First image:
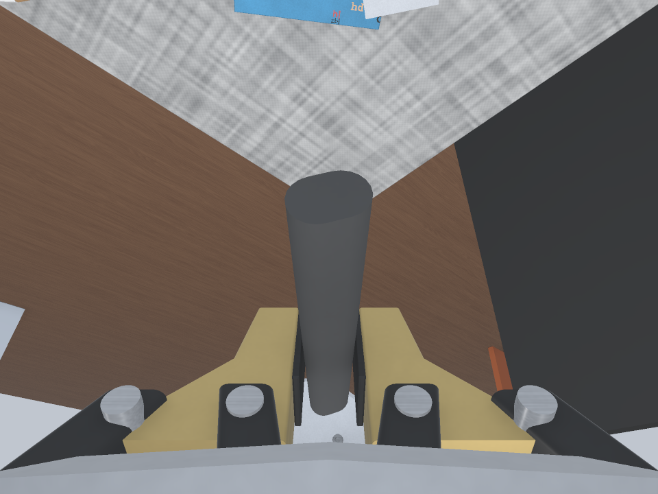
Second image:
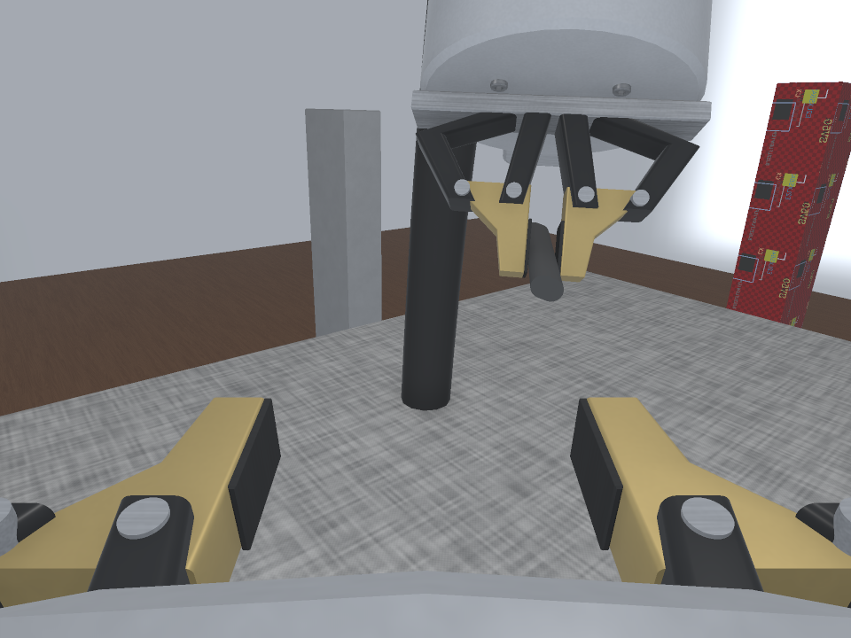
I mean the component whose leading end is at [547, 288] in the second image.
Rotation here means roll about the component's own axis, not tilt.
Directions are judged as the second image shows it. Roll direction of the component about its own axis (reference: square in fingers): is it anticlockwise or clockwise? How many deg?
18° clockwise
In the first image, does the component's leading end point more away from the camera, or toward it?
Away
